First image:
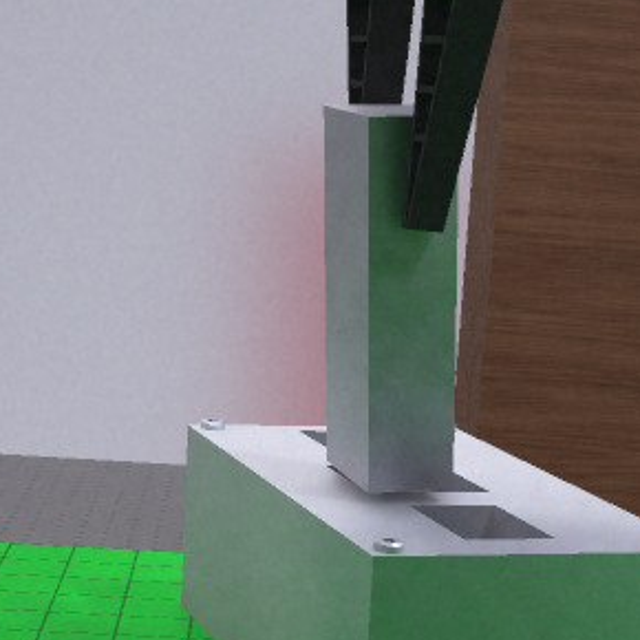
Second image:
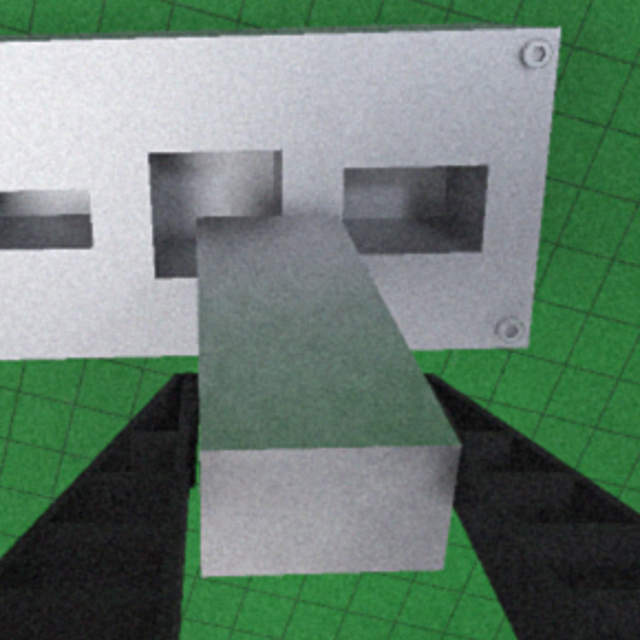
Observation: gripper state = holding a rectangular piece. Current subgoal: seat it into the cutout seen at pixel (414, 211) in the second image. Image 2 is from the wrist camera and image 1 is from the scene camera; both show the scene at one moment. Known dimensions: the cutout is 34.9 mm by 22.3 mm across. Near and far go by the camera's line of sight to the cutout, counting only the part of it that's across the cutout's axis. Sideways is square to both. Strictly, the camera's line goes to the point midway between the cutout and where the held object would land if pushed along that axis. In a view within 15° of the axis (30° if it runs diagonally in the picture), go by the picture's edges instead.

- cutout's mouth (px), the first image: (480, 521)
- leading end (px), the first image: (388, 473)
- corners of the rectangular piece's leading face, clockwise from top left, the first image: (326, 460), (406, 454), (453, 487), (368, 493)
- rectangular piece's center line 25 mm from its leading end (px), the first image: (388, 371)
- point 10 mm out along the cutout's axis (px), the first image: (484, 478)
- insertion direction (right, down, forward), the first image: [-0.08, 0.95, 0.30]
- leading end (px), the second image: (266, 256)
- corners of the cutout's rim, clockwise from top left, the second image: (343, 168), (489, 164), (482, 252), (341, 255)
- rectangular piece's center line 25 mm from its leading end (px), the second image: (277, 304)
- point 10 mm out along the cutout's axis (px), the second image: (425, 222)
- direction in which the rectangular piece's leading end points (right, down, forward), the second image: [-0.04, -0.36, 0.93]
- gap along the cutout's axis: 4 mm
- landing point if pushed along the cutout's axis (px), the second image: (265, 251)
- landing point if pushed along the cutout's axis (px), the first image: (387, 488)

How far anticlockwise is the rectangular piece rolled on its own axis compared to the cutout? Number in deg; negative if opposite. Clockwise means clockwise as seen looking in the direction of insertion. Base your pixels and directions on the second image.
-1

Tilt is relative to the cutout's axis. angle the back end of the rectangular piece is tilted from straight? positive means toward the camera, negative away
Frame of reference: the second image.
-5°

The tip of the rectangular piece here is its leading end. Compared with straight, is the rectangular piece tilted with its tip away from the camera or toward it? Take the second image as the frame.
It's tilted with its tip toward the camera.

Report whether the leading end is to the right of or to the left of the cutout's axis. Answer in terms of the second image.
left

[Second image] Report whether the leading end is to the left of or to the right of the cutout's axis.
left

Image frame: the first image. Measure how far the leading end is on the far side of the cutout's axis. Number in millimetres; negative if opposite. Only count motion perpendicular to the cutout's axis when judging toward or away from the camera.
30

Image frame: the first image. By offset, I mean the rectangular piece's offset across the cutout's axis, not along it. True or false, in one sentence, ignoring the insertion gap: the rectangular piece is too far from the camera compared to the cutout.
True, it is too far from the camera.
